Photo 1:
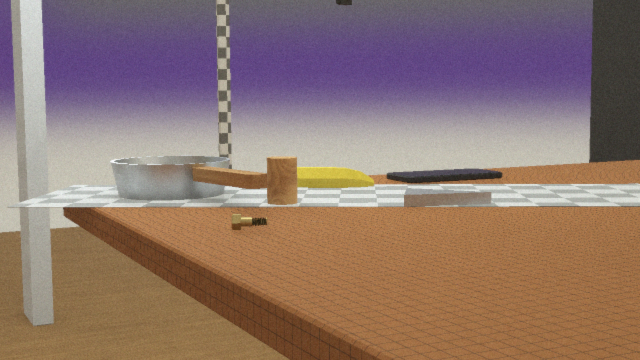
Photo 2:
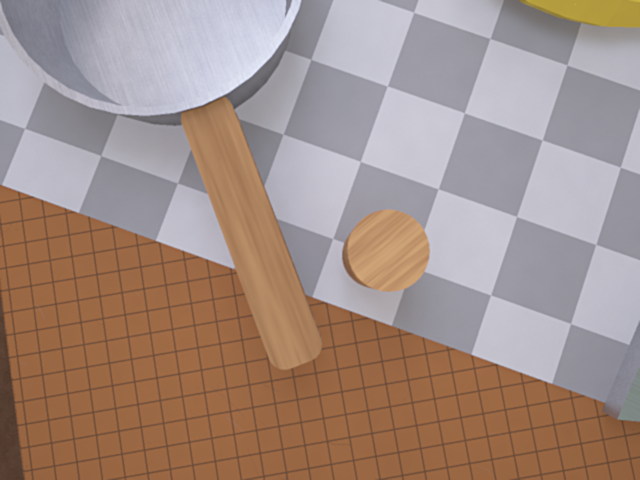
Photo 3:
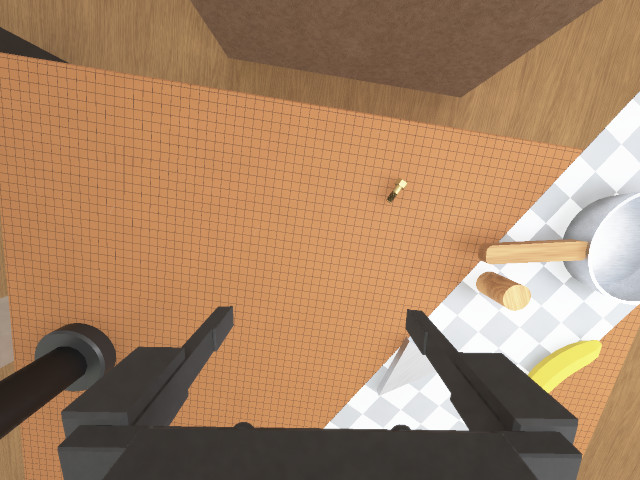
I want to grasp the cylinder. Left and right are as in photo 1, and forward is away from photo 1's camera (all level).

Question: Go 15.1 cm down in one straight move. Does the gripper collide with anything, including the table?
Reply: No
